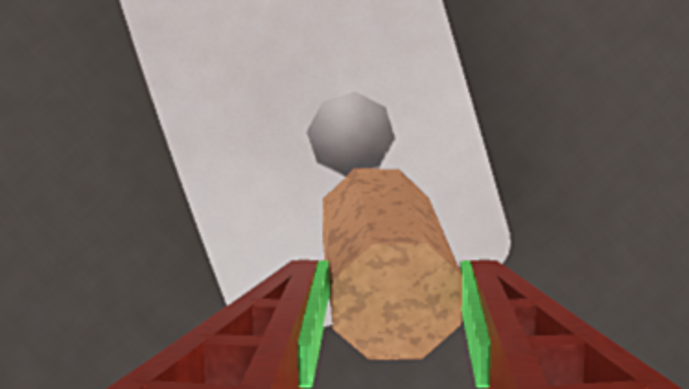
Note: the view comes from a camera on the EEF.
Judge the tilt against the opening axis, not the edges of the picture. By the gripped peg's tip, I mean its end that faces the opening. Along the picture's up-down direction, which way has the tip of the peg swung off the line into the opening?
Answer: Upward

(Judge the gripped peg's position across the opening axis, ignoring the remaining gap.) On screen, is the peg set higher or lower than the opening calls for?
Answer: lower

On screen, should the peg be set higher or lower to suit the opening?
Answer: higher
